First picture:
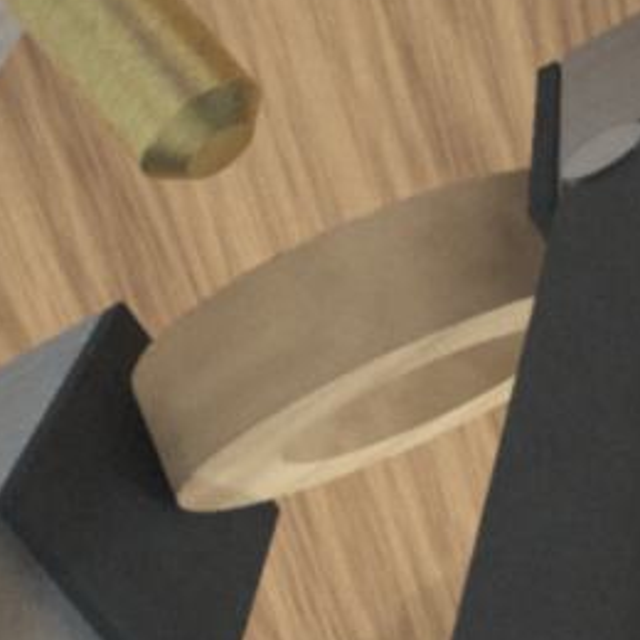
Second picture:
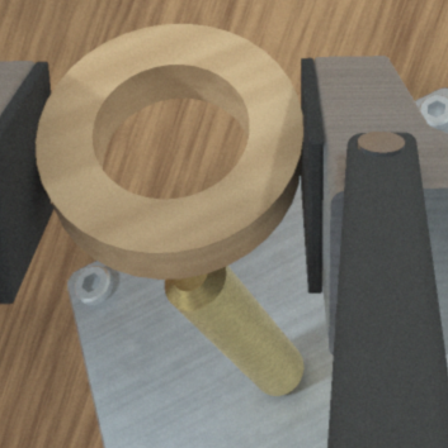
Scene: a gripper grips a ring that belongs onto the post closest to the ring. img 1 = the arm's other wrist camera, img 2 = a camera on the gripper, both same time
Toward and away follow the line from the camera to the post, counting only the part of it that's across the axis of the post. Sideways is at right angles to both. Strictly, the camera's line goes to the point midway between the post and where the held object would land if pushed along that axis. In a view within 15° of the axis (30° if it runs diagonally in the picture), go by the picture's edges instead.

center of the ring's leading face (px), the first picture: (373, 285)
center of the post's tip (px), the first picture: (220, 151)
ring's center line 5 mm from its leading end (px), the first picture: (404, 353)
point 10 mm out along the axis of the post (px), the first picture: (322, 272)
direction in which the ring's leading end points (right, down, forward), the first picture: [-0.44, -0.86, 0.26]
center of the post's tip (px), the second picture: (190, 273)
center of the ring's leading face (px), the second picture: (177, 160)
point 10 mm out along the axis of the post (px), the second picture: (160, 241)
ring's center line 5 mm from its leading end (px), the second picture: (174, 140)
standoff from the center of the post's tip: 9.0 mm
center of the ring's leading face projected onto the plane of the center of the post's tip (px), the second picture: (201, 191)
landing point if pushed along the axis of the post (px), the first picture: (290, 186)

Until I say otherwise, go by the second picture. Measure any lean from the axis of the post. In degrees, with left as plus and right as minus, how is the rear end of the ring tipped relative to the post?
-12°

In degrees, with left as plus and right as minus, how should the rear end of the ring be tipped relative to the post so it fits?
+12°

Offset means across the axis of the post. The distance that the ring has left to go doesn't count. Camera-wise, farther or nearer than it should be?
Farther

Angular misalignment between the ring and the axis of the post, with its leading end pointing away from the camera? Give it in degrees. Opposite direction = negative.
11

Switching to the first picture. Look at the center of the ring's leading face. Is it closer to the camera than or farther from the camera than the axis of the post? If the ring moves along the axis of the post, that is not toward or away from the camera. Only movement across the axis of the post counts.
farther

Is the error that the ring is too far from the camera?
Yes
